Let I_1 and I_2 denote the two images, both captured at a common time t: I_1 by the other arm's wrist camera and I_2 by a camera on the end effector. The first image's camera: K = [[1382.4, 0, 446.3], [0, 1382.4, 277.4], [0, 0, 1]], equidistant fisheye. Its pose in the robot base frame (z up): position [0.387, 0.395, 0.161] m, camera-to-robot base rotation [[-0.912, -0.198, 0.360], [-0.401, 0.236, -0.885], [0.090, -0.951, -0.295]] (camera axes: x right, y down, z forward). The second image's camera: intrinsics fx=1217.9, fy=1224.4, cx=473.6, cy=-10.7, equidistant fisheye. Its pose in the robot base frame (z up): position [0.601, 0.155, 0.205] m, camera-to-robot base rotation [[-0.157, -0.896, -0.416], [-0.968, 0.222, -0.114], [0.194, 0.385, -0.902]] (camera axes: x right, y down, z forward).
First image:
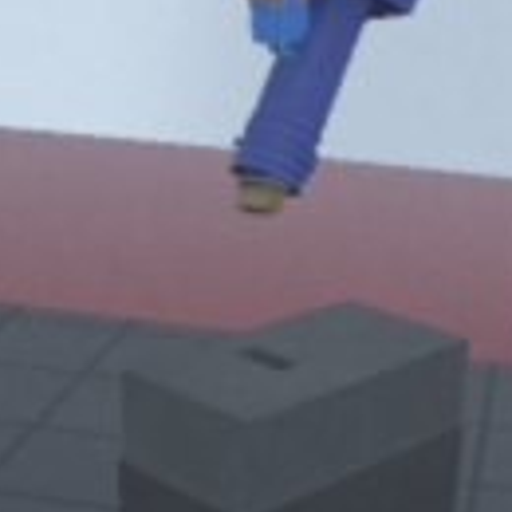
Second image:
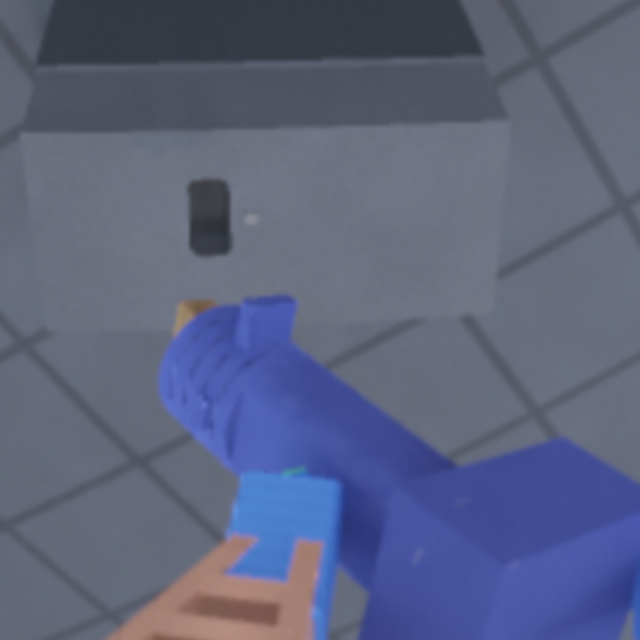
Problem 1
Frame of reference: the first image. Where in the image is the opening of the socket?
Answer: [266, 358]

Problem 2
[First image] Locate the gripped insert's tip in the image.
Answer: [254, 210]

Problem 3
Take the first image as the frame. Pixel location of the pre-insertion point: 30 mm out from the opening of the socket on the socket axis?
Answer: [274, 208]

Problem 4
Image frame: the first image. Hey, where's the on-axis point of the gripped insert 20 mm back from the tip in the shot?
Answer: [291, 113]

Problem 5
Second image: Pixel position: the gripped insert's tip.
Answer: [188, 341]

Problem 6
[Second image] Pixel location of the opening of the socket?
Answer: [209, 218]

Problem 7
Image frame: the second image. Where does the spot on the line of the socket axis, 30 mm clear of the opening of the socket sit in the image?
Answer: [212, 360]

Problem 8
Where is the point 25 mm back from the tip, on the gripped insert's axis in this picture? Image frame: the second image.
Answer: [316, 451]

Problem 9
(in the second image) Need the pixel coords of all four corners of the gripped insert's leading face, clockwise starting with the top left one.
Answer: [179, 301], [210, 298], [196, 379], [166, 383]

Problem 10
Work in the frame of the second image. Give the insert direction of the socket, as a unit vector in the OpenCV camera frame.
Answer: [-0.19, -0.39, 0.90]

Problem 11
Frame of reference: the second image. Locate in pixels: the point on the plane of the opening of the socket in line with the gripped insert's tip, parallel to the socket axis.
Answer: [188, 203]

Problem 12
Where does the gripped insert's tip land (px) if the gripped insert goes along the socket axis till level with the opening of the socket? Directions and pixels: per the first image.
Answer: [246, 358]

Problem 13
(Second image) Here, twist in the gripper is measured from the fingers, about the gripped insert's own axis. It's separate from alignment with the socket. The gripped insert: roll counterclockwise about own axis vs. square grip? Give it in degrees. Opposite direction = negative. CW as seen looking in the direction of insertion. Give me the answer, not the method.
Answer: -12

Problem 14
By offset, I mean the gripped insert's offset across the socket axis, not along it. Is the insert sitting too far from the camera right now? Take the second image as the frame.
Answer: No

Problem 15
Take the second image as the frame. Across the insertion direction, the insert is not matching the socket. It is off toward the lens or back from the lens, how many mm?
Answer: Toward the lens, 2.4 mm.

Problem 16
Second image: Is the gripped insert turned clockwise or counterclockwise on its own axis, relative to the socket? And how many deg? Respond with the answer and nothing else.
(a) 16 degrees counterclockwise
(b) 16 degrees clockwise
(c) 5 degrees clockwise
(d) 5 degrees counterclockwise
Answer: b

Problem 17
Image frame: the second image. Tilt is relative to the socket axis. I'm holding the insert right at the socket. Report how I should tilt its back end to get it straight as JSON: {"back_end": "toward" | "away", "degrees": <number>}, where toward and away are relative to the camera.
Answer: {"back_end": "away", "degrees": 7}

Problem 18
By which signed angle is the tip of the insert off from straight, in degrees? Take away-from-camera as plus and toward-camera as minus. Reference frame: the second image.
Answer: +7°
